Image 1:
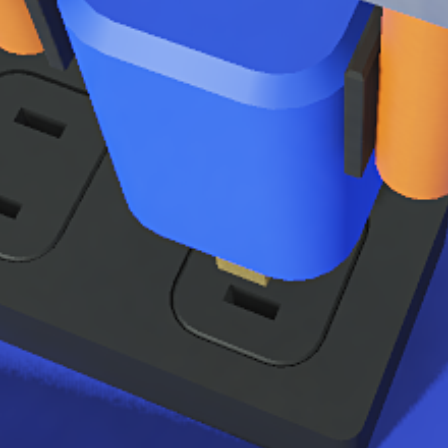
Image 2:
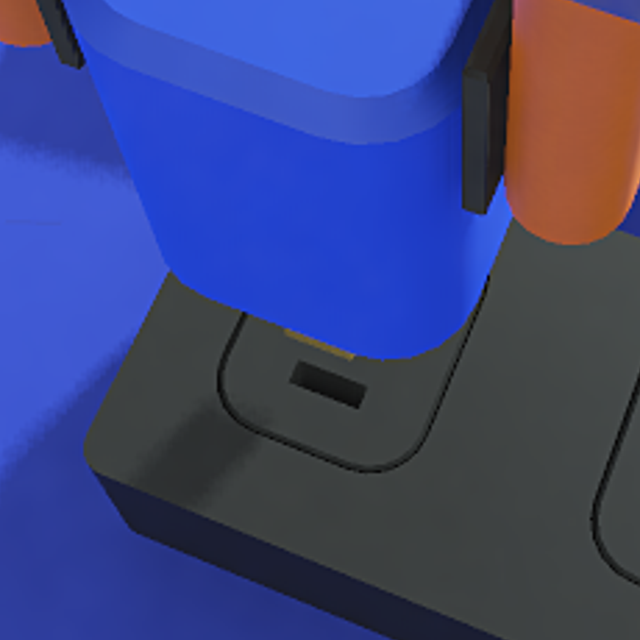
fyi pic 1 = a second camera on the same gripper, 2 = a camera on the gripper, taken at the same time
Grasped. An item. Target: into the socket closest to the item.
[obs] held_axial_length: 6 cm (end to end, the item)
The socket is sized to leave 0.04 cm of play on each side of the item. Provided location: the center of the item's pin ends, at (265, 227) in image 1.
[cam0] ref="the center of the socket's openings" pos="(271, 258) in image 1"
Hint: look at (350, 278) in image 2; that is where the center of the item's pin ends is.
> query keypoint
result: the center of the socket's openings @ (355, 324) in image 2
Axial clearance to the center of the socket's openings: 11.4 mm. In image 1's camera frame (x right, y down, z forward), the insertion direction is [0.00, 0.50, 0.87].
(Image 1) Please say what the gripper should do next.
It's lined up and straight, so push it straight in.
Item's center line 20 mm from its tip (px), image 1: (256, 157)
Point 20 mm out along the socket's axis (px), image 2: (343, 243)
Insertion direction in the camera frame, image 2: [0.00, 0.49, 0.87]
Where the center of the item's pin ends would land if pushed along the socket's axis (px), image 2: (356, 322)
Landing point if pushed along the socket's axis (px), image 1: (270, 259)
